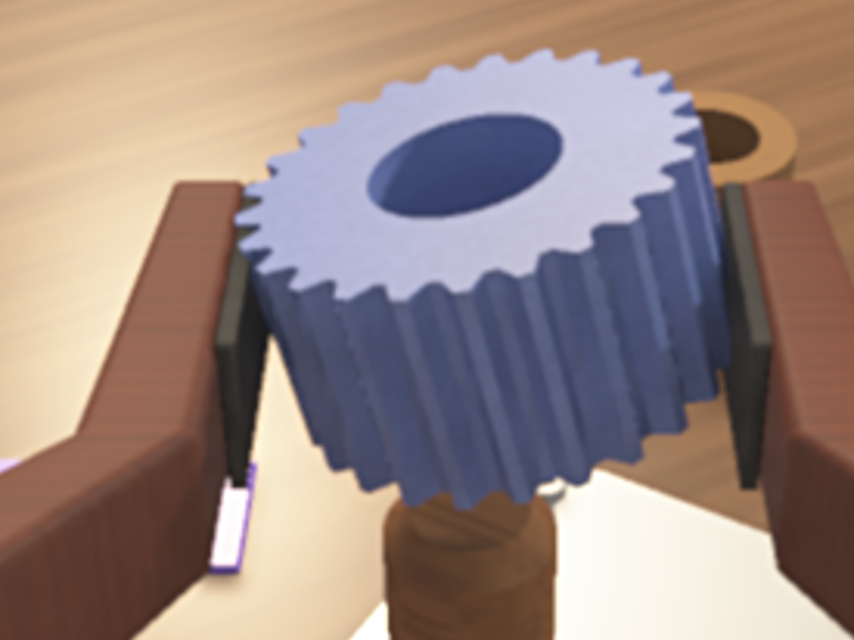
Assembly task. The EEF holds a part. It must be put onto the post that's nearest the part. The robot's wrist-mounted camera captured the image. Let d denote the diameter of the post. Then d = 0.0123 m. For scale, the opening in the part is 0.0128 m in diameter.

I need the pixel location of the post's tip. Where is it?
[470, 509]
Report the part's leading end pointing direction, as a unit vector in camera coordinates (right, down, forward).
[0.23, 0.83, 0.50]
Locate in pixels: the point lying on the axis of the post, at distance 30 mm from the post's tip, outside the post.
[466, 138]
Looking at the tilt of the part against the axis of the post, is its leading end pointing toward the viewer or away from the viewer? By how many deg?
4.0° toward
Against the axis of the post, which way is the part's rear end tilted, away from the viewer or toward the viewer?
Away
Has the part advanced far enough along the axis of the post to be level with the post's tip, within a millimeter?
No
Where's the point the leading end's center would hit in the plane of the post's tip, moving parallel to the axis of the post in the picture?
[519, 481]
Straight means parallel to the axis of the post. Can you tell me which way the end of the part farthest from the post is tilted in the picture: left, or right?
Left
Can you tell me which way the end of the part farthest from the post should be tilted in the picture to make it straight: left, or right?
Right
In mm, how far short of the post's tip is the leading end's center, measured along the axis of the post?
10.6 mm
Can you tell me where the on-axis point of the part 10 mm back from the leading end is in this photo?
[485, 237]
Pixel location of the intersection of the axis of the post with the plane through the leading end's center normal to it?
[468, 389]
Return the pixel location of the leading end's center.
[520, 362]
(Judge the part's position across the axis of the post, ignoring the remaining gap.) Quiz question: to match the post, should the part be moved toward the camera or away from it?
Toward it
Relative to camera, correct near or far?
Near
